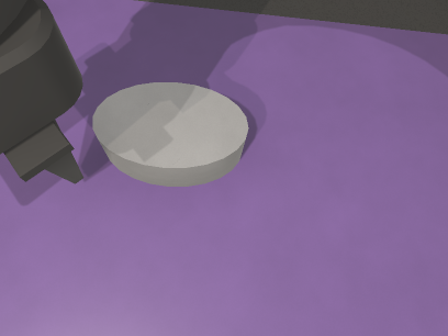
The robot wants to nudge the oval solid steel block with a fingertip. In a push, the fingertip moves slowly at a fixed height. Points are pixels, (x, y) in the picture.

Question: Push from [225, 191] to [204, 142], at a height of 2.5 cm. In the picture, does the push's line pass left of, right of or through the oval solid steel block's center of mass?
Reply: Right of it

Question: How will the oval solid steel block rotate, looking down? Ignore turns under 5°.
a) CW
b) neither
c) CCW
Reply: c
